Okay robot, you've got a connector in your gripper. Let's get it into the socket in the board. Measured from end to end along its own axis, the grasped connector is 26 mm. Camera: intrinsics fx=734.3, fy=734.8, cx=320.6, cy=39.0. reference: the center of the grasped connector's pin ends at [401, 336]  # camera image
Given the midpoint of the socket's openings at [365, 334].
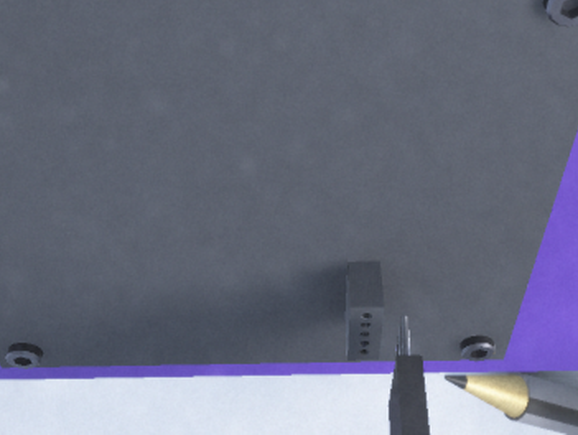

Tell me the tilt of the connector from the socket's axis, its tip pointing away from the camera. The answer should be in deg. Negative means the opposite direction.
1

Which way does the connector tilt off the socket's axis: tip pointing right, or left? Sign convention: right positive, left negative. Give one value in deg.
2

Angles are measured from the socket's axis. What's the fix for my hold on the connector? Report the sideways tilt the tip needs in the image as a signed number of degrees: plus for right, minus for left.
-2°

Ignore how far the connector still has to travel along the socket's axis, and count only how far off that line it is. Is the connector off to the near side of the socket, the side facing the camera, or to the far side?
far

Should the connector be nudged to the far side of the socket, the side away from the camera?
No
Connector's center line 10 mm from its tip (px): [406, 405]
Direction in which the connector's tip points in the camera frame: [0.01, -0.61, 0.79]

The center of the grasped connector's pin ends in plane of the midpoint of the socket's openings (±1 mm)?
Yes
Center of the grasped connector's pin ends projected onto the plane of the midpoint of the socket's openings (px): [400, 335]
